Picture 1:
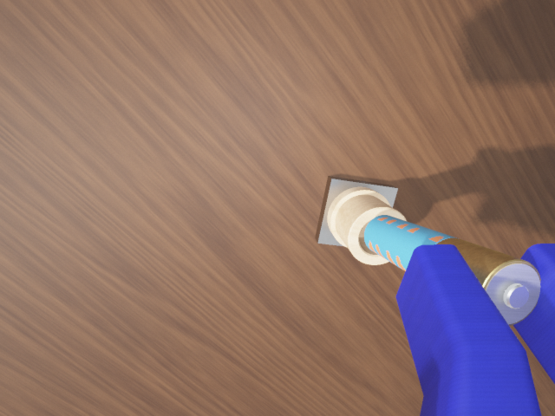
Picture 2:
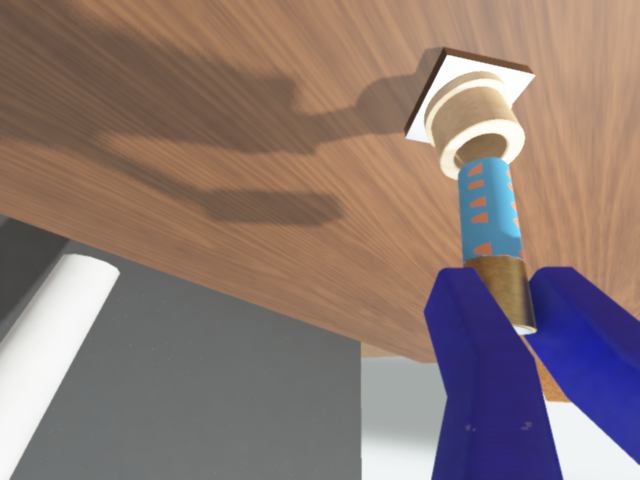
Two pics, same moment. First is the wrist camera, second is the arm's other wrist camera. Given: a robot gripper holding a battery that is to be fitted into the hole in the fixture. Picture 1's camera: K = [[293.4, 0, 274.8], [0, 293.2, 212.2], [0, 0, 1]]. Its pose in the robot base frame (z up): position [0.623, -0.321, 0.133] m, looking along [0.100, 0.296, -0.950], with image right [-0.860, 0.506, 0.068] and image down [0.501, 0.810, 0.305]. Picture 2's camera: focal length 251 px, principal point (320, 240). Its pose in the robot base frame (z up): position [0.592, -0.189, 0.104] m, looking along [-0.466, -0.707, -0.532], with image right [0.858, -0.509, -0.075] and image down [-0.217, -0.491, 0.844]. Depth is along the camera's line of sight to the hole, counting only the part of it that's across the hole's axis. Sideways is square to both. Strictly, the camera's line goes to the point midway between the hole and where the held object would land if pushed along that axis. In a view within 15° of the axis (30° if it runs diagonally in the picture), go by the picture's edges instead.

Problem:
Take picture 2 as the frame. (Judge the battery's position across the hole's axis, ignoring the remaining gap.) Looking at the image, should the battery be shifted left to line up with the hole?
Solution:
No

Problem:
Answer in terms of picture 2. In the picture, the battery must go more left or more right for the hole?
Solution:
More right

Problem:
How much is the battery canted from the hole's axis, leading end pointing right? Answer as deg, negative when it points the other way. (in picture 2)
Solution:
+9

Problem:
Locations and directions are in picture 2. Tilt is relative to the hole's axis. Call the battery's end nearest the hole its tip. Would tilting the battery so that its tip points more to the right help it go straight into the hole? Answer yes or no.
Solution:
no

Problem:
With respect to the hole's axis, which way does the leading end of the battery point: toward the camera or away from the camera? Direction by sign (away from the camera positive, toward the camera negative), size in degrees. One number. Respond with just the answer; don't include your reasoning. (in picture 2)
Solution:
-2

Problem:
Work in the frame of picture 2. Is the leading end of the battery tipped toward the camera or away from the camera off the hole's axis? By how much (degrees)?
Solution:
toward, 2 deg

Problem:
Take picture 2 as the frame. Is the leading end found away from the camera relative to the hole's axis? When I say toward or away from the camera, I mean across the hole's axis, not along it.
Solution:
yes
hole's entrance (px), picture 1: (379, 237)
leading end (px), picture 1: (381, 233)
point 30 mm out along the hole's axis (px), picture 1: (421, 277)
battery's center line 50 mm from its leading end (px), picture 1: (512, 294)
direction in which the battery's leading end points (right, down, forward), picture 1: [-0.17, -0.17, 0.97]
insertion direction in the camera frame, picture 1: [-0.07, -0.31, 0.95]
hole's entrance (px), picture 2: (479, 154)
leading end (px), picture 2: (481, 172)
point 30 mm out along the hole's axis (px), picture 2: (509, 228)
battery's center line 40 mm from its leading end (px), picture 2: (495, 290)
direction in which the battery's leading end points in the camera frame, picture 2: [0.17, -0.90, 0.41]
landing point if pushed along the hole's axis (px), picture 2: (478, 162)
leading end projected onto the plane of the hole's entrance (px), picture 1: (376, 229)
